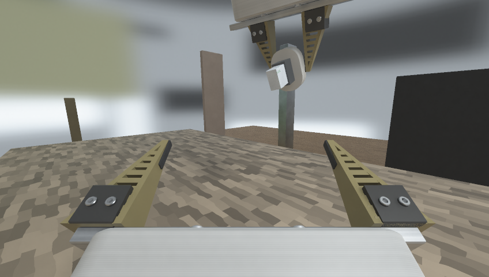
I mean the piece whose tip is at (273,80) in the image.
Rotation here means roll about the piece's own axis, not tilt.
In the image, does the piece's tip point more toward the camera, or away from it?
toward

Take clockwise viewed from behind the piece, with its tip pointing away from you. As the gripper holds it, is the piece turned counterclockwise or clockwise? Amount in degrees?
8° clockwise
